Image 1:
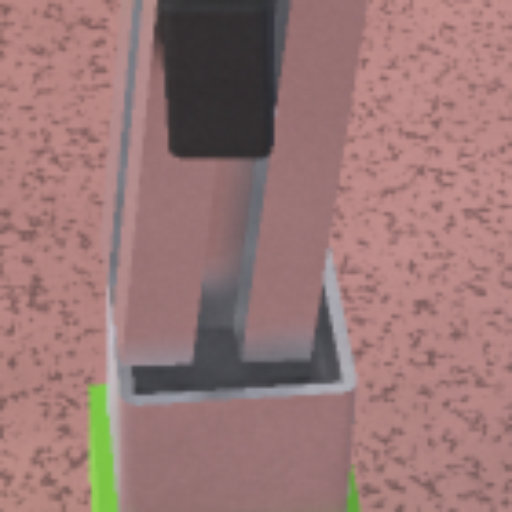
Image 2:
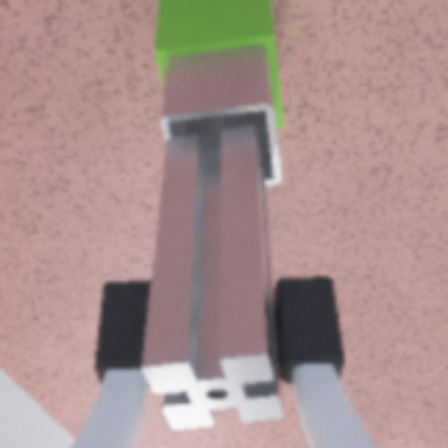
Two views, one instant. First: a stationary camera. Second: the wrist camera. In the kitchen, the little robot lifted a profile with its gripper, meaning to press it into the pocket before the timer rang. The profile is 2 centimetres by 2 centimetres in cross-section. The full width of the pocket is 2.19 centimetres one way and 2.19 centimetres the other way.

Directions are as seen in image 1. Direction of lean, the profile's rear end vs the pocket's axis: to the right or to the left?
Right
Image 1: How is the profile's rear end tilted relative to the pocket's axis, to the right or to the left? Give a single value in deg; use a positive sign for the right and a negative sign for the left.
4
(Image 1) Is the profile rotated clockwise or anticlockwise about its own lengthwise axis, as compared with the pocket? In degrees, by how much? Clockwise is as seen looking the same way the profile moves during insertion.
Anticlockwise, 3 degrees
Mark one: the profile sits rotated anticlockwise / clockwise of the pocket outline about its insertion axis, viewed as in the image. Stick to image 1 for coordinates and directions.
anticlockwise
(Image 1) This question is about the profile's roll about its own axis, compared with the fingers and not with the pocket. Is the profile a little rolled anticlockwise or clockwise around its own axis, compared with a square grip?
Anticlockwise
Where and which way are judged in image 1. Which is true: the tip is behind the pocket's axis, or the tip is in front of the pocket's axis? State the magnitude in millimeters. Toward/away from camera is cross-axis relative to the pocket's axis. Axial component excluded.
Behind, 1.2 mm
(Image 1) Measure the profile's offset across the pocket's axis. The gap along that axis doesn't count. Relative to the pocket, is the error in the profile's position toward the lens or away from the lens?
Away from the lens
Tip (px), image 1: (203, 300)
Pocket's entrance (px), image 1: (229, 318)
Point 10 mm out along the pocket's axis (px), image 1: (231, 248)
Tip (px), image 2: (219, 165)
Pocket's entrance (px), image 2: (223, 152)
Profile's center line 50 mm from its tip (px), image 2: (217, 346)
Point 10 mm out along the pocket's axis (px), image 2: (224, 183)
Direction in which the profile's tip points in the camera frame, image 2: [-0.01, -0.70, 0.71]
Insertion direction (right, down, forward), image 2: [-0.02, -0.75, 0.66]
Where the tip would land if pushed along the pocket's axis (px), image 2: (219, 161)
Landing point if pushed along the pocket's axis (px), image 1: (203, 310)
